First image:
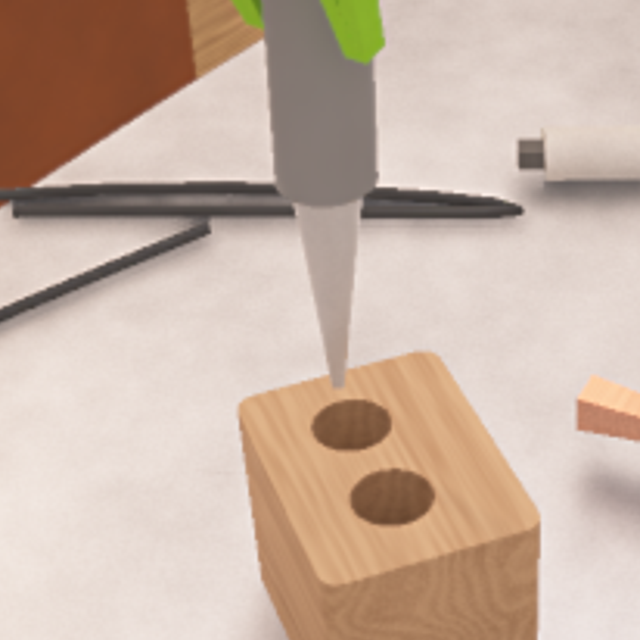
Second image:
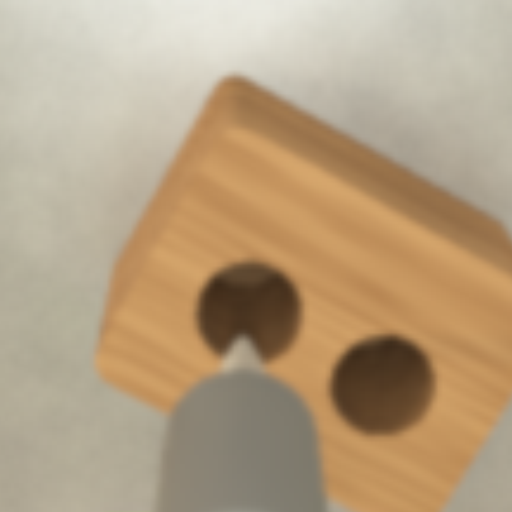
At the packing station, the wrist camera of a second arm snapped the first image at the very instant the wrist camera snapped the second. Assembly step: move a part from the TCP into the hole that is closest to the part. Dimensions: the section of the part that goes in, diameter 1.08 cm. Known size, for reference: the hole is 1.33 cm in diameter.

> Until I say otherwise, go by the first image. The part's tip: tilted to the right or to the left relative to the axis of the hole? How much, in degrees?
1 degree left
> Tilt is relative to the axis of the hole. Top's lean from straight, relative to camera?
3° away from the camera.
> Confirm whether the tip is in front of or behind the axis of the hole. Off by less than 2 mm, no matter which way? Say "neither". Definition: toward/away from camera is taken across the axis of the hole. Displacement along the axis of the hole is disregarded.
neither
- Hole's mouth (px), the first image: (351, 424)
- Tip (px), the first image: (338, 385)
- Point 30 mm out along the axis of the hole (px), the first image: (339, 275)
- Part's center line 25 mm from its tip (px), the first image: (330, 252)
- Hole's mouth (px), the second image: (249, 314)
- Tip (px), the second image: (242, 346)
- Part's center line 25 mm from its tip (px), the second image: (242, 407)
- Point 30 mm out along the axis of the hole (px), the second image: (255, 395)
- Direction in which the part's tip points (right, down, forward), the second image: [-0.10, -0.18, 0.98]
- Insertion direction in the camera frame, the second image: [-0.12, -0.23, 0.97]
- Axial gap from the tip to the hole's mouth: 9 mm
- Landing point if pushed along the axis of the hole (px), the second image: (241, 325)
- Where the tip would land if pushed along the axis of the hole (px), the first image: (341, 426)
